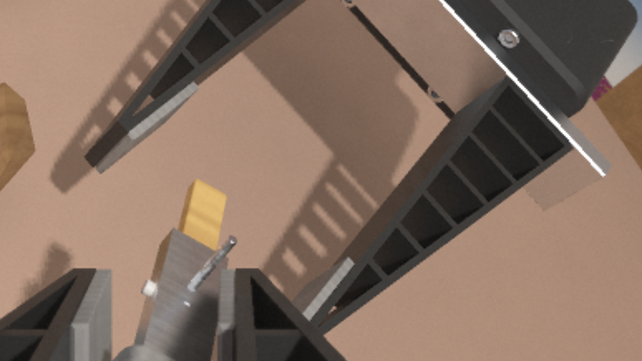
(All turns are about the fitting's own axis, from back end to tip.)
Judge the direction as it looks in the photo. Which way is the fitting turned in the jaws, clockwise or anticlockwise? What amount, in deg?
32° clockwise

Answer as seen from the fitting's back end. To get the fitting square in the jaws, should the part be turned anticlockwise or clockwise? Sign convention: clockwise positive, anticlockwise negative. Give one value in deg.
-32
